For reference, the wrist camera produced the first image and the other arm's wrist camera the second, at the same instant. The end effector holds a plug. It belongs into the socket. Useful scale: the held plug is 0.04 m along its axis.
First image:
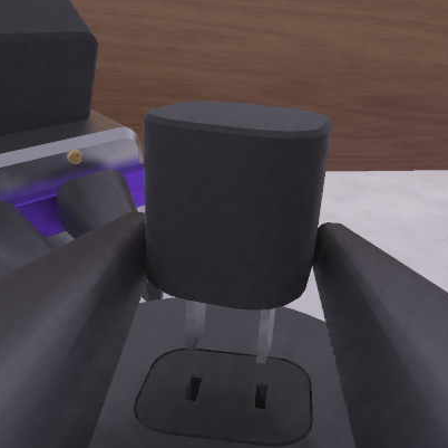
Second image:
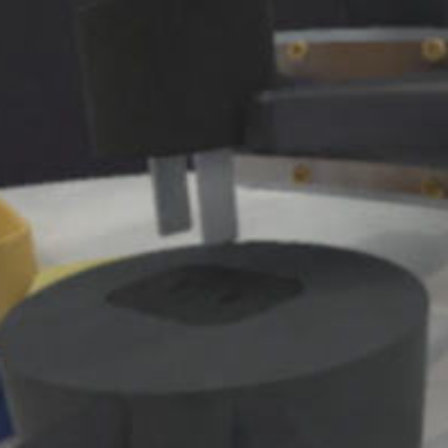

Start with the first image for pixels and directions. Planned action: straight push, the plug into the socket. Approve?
Not yet. Roll the plug 8° counterclockwise, as seen from its top. Then push it straight in.

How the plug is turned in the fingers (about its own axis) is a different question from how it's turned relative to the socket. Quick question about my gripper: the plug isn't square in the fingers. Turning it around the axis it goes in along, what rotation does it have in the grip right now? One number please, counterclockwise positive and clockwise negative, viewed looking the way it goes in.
-14°

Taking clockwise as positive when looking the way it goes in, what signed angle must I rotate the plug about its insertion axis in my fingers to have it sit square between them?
-14°
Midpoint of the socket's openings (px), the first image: (227, 390)
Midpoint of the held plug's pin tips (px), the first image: (229, 348)
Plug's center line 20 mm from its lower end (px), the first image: (235, 243)
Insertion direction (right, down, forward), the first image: [-0.08, 0.90, 0.42]
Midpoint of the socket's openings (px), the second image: (202, 291)
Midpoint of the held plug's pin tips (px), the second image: (197, 238)
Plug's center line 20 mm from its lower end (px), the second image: (185, 119)
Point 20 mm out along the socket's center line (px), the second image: (190, 176)
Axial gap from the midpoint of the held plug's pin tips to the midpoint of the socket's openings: 9.5 mm
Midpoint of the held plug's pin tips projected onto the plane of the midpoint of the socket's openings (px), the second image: (203, 291)
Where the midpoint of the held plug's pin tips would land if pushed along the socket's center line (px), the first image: (226, 390)

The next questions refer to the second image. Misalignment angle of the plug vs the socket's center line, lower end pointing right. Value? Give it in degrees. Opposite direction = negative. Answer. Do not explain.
0
